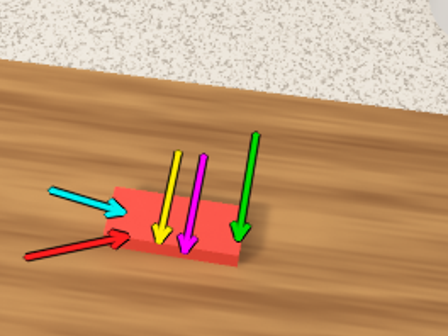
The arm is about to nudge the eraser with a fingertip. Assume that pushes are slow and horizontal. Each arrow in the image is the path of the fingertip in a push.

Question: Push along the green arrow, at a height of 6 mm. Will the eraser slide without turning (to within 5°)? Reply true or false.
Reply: false
